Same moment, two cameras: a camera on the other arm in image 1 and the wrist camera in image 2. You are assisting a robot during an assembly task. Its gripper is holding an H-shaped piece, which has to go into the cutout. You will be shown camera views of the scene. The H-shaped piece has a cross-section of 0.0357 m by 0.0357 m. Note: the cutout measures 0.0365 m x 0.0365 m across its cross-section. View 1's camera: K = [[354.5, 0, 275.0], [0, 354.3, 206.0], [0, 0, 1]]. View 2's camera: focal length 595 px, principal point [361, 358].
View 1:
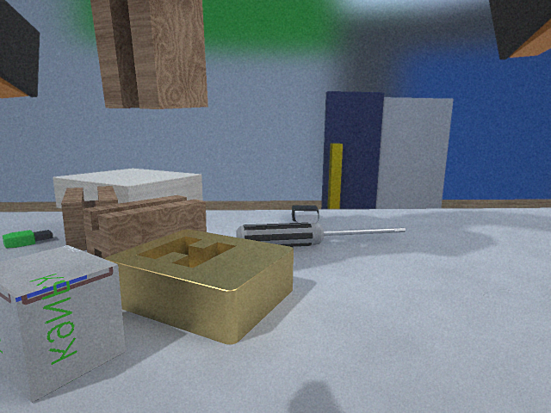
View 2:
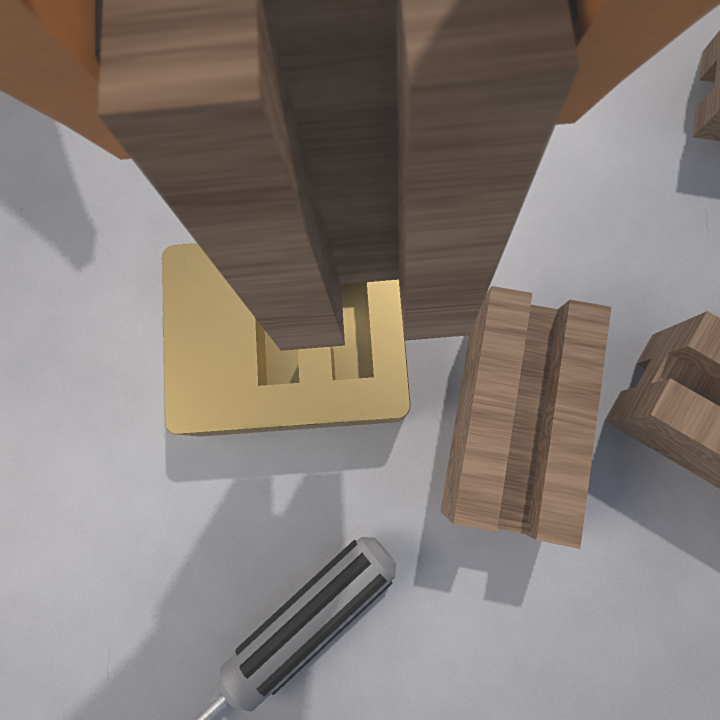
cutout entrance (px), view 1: [188, 250]
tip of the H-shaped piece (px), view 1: [158, 107]
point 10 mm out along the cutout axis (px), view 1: [187, 231]
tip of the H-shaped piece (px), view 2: [367, 255]
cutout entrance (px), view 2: [312, 324]
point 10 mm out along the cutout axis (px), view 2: [309, 317]
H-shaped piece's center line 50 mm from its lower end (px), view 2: [344, 78]
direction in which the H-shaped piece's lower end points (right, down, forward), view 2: [0.06, 0.24, 0.97]
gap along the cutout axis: 73.4 mm
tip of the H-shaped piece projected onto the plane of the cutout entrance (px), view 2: [371, 330]
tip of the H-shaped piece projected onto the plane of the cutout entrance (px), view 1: [166, 243]
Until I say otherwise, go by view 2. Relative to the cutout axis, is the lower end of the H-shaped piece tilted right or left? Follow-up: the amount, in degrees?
right, 2°
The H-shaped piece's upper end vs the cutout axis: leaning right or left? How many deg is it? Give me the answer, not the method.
left, 2°
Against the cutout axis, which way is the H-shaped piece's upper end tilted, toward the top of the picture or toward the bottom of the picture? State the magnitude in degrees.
up, 5°
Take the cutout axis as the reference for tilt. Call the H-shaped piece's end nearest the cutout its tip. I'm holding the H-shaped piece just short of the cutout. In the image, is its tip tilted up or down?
Down
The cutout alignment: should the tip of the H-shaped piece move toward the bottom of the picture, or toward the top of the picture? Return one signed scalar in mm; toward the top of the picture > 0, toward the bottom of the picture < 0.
+2.0
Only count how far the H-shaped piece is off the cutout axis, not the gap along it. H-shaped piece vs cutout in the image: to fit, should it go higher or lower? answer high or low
high
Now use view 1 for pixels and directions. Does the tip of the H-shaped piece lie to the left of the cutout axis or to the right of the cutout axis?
left
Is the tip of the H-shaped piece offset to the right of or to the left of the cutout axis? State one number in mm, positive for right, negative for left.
-11.3
